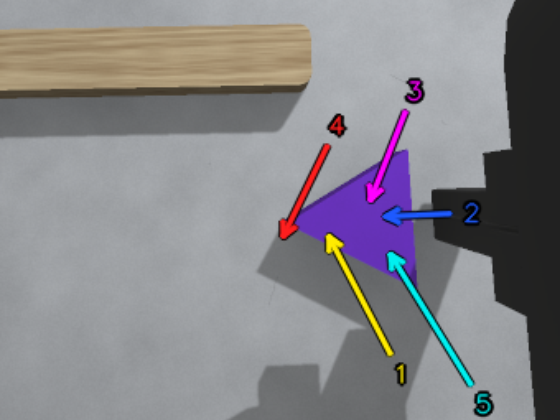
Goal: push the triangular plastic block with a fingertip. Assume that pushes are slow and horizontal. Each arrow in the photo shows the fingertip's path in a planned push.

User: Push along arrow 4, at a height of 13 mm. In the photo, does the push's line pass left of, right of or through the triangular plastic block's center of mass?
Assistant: Left of it

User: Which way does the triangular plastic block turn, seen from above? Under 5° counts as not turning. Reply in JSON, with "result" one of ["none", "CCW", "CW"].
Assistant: {"result": "CCW"}
